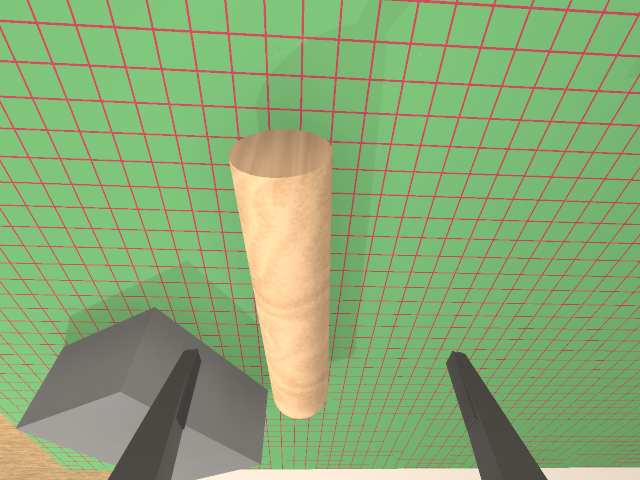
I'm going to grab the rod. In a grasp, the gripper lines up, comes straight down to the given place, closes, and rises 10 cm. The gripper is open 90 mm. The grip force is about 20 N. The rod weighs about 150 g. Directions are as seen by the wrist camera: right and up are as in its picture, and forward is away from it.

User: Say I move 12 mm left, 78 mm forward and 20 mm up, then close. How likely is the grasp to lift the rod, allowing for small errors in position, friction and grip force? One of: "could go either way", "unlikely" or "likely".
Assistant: likely

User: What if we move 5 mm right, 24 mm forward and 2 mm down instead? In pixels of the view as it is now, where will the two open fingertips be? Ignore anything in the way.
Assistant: [229, 341] and [439, 343]
